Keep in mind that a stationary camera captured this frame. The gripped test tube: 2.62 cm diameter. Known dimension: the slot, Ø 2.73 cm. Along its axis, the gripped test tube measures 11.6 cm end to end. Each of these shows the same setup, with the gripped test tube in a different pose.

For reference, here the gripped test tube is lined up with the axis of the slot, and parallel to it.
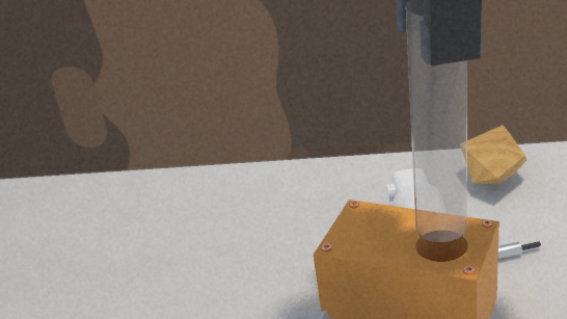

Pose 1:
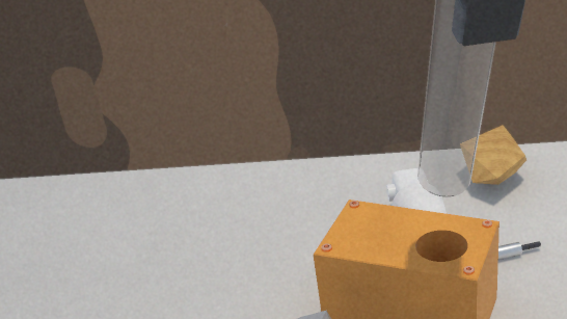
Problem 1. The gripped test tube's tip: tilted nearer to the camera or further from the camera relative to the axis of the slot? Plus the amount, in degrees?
Further, 16 degrees
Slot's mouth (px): [441, 245]
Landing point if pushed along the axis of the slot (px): [445, 245]
